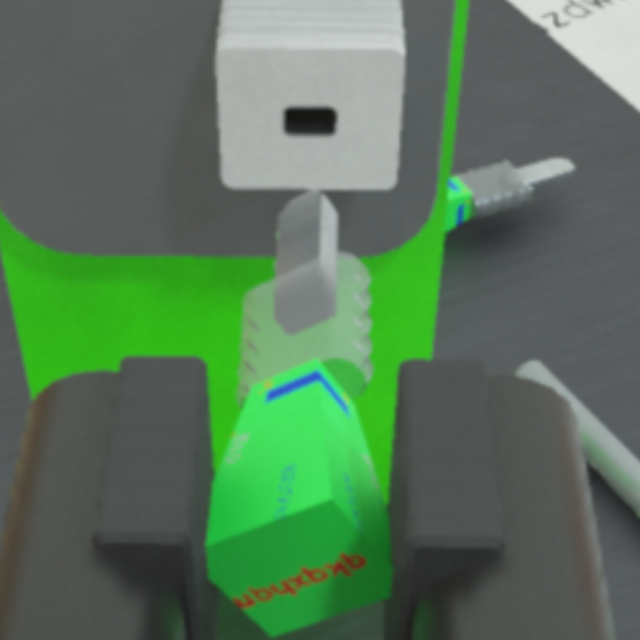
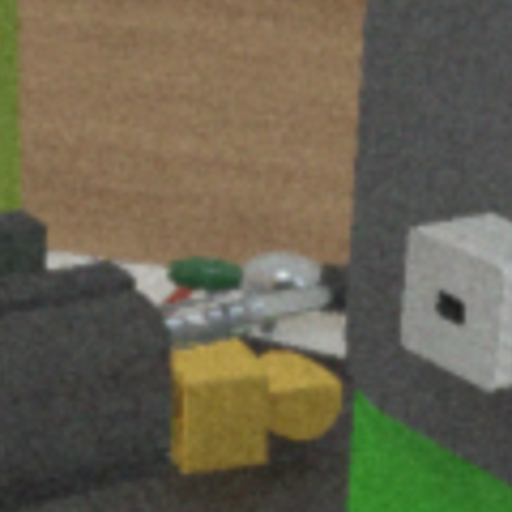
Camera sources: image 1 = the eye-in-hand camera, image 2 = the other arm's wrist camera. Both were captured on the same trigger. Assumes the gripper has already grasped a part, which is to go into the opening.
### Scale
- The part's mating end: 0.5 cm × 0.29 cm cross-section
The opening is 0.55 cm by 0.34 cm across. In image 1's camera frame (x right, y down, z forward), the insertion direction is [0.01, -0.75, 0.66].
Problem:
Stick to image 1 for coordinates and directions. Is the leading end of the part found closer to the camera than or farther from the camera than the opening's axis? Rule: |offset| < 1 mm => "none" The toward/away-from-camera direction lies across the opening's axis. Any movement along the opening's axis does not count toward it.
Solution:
Closer
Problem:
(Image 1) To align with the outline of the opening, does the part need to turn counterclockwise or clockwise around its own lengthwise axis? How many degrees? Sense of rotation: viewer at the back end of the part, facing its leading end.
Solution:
31.3 deg clockwise
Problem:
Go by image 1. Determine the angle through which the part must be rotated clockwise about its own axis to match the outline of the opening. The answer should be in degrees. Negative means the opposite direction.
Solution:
31.3
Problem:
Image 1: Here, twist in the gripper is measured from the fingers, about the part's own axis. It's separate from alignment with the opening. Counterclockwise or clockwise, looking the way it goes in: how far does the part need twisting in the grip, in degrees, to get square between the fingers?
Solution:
clockwise, 31.3 degrees
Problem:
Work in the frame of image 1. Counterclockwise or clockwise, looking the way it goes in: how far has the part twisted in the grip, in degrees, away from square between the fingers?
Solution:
counterclockwise, 31.3 degrees
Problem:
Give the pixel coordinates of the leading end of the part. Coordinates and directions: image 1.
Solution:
(307, 201)
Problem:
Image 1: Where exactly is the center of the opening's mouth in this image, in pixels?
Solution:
(309, 121)
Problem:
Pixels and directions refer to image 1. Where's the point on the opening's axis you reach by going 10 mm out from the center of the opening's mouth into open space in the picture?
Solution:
(308, 177)
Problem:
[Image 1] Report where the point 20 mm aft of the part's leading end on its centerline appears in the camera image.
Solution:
(304, 346)
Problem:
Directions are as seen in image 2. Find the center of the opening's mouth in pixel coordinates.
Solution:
(450, 308)
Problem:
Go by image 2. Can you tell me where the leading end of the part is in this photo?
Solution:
(323, 296)
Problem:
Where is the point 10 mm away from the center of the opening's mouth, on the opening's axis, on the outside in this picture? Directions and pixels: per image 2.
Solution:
(392, 321)
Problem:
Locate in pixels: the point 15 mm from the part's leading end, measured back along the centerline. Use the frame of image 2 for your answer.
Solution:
(223, 317)
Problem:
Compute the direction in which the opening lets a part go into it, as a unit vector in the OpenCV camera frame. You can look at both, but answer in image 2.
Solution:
[0.76, -0.21, 0.61]
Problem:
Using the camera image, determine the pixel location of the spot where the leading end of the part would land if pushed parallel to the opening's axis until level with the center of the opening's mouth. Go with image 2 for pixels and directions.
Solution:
(453, 269)
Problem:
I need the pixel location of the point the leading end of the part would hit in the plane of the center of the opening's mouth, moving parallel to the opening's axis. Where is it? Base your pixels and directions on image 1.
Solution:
(309, 76)
